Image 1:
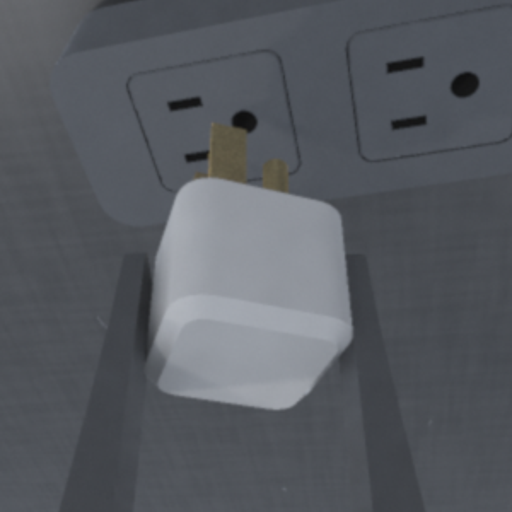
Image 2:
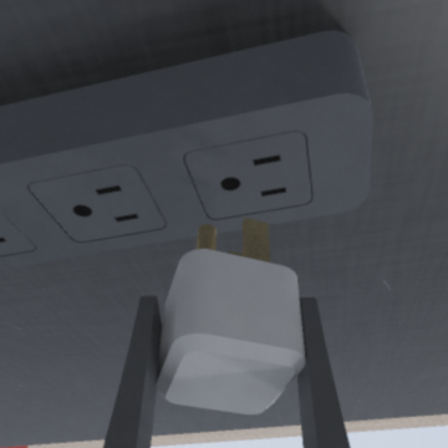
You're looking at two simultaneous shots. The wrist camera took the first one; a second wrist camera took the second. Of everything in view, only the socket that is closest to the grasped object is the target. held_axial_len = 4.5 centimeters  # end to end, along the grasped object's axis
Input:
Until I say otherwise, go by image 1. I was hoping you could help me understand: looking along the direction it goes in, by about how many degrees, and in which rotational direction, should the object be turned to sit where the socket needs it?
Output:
30° counterclockwise
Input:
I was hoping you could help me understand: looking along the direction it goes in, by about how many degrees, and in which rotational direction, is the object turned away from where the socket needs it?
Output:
30° clockwise
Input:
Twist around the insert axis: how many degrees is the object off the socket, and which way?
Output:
30°, clockwise
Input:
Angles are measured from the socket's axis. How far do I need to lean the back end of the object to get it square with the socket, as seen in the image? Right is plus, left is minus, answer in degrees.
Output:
-4°
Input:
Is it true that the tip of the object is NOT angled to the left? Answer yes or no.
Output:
no
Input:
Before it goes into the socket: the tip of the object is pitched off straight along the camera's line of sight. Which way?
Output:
Toward the lens
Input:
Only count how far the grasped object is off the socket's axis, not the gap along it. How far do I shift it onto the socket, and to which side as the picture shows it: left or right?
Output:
6.5 mm to the left
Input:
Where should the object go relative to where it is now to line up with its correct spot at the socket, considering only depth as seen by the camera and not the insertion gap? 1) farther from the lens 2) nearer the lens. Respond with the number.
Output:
1
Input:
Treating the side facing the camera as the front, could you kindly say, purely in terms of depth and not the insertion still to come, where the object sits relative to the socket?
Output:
In front of it
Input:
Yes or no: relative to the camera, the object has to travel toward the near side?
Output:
No
